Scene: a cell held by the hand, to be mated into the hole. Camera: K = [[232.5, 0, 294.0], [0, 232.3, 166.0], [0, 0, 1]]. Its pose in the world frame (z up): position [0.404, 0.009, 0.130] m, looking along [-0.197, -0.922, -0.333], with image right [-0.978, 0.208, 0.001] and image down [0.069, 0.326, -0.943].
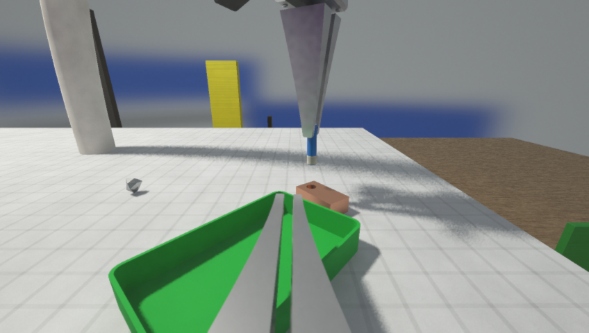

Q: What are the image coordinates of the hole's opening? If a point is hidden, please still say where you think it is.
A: (311, 186)

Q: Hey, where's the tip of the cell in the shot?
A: (311, 164)

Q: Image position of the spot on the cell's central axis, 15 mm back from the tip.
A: (311, 151)

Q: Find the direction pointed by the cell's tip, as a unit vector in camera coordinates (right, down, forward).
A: [0.01, 0.95, 0.32]

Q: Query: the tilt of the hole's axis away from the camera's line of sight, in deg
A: 66

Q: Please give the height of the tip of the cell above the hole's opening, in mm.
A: 28.3

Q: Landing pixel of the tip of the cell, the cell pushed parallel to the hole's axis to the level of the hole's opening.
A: (311, 187)

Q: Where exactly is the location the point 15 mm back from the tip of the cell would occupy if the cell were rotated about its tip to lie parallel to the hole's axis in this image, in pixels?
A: (311, 151)

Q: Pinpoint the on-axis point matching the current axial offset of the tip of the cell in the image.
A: (312, 163)

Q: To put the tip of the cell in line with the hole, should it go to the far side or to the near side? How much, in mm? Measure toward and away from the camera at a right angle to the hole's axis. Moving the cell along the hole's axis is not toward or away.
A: Hard to tell from this view: probably between 7.0 mm to the near side and 6.0 mm to the far side. A closer look or another angle would help.

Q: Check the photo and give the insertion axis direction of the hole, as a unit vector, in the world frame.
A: [0.00, 0.00, -1.00]

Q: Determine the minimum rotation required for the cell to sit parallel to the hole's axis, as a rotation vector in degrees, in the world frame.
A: [-1, -1, 0]

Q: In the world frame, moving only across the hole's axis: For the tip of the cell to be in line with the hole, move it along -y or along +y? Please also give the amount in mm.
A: Unclear from this view: probably between 9.0 mm -y and 1.0 mm +y. I'd look again from closer, or from another side.

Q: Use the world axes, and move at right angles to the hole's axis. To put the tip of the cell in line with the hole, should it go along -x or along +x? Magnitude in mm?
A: 0.8 mm -x

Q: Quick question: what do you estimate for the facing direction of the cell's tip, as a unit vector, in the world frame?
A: [-0.01, 0.01, -1.00]

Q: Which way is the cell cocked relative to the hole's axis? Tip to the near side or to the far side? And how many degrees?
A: 1 degree to the near side
